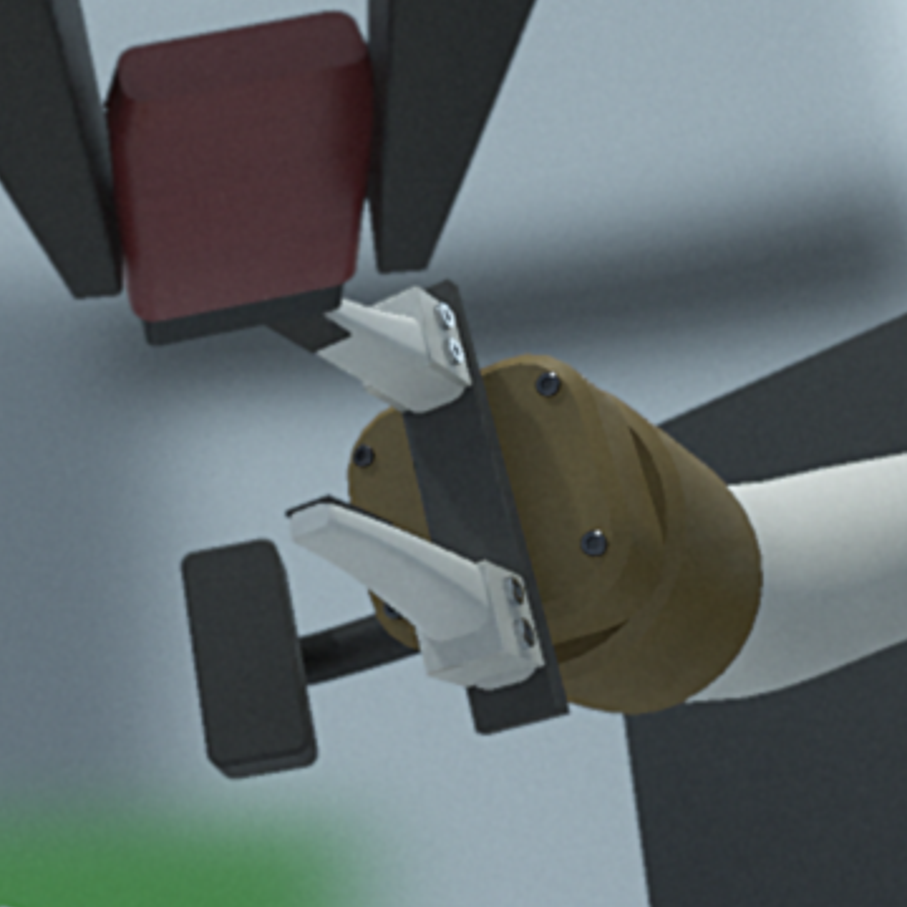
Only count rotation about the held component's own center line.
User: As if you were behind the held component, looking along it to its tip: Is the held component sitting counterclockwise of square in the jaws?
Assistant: yes
